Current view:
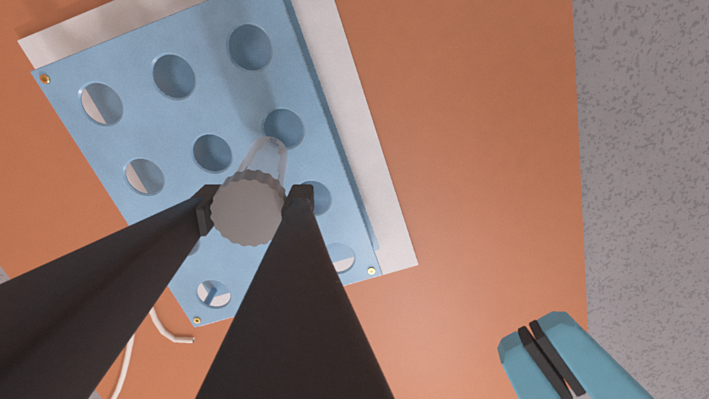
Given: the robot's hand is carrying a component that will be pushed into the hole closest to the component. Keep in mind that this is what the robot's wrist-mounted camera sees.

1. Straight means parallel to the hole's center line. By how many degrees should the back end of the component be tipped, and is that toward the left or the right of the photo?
6.7°, toward the left.
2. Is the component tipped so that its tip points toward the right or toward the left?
Its tip points toward the left.
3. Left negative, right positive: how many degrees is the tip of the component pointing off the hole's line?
-6.7°
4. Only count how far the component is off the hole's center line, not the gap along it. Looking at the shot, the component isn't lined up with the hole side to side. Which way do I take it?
Right
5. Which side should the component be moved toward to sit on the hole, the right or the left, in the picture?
right
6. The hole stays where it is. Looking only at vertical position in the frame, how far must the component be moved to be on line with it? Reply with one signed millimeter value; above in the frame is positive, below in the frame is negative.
+10.4 mm
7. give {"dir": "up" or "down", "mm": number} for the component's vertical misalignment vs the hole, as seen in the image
{"dir": "down", "mm": 10.4}
